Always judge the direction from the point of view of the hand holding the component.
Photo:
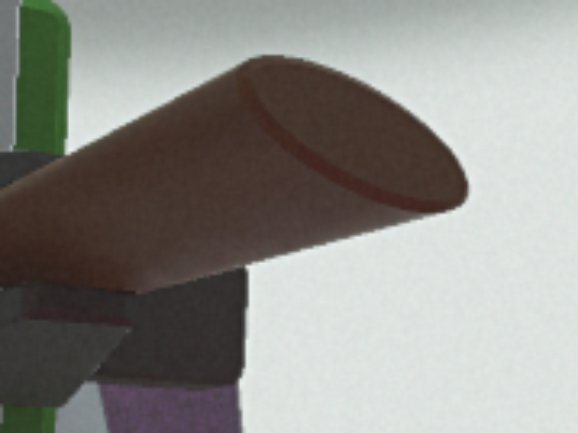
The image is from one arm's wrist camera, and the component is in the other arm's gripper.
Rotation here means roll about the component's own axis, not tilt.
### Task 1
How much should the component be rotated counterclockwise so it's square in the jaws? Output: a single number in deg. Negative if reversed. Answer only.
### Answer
-16
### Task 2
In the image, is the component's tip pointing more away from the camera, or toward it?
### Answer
toward
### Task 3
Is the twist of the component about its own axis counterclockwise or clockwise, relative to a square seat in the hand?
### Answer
counterclockwise
